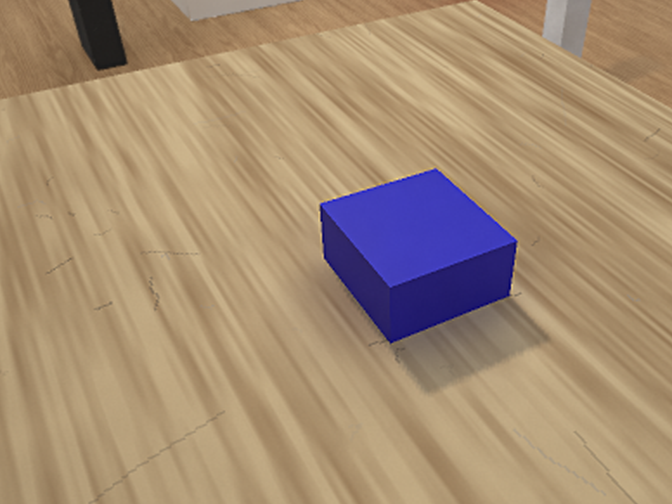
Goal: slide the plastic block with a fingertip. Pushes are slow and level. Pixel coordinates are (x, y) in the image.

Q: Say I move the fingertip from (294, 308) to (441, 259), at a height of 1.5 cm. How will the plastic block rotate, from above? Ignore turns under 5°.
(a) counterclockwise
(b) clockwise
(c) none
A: a
